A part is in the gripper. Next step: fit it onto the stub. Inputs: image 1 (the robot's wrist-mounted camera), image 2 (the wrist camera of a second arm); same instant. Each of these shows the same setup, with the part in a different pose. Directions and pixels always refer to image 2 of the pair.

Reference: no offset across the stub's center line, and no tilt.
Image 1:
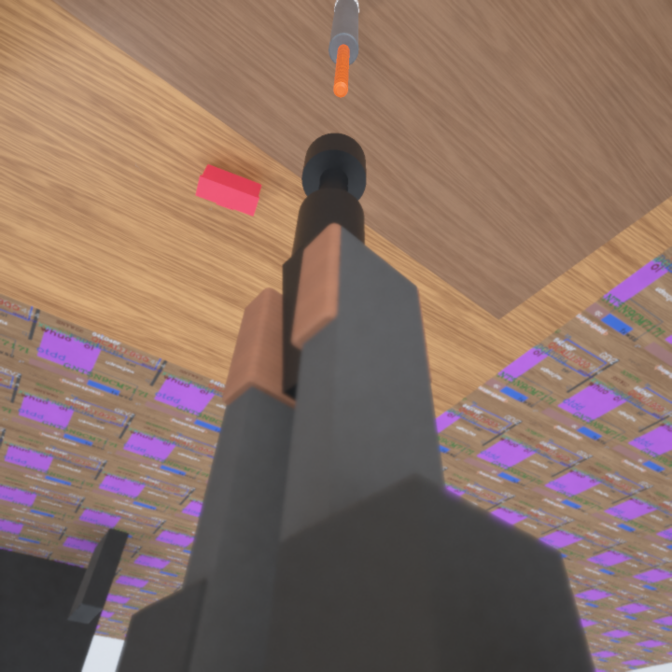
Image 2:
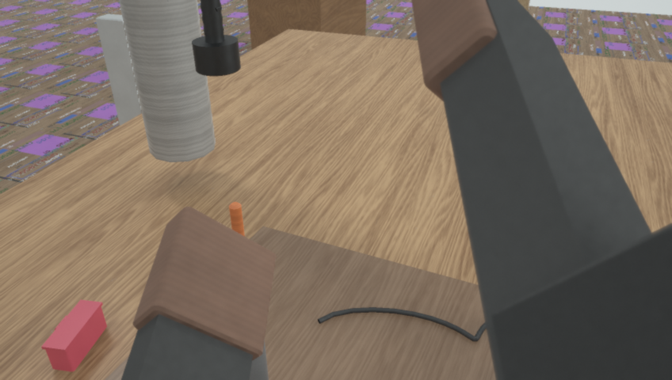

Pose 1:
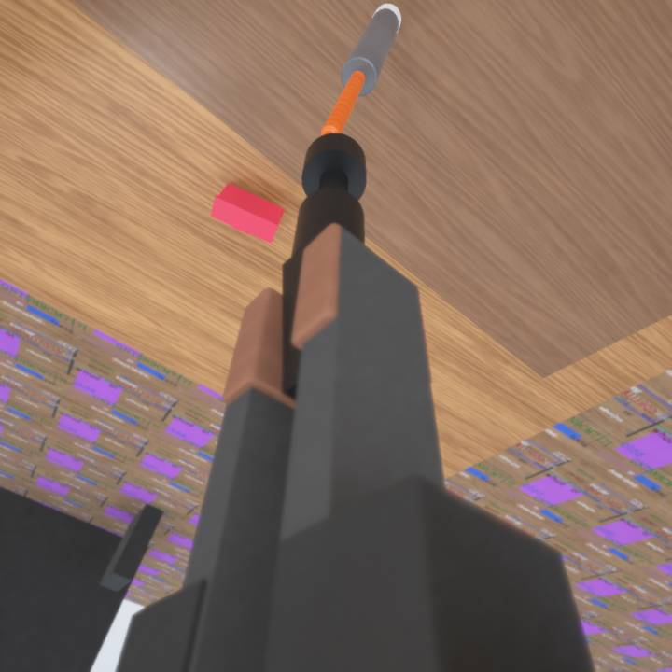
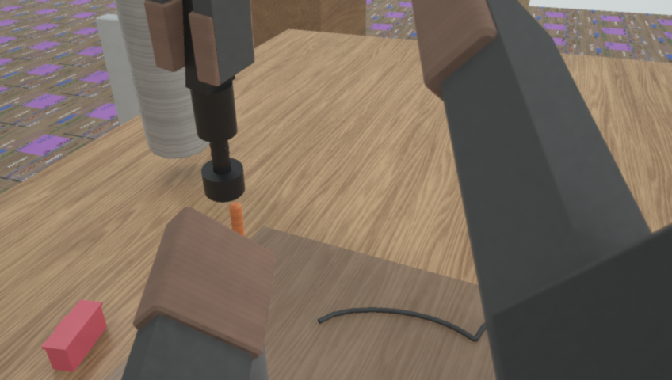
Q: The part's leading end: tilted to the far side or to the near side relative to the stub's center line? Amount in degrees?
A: 9° to the far side
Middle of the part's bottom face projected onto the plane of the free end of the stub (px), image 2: (227, 209)

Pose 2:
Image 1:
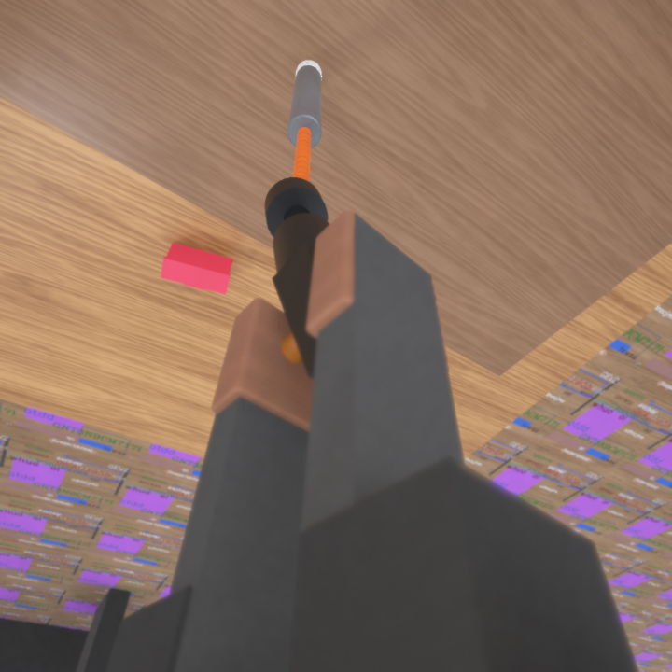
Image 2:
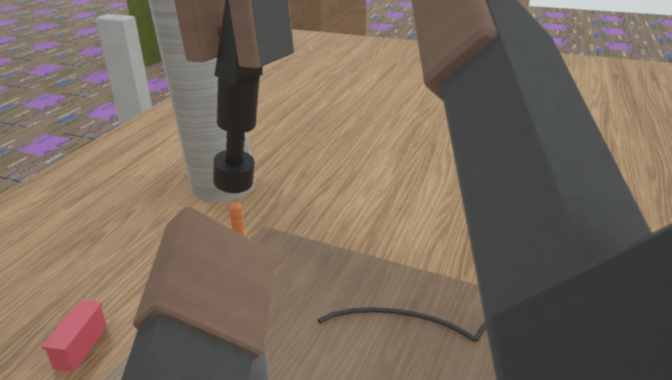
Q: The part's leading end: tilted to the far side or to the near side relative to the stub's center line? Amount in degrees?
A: 9° to the far side
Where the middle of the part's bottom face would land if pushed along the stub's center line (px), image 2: (235, 201)
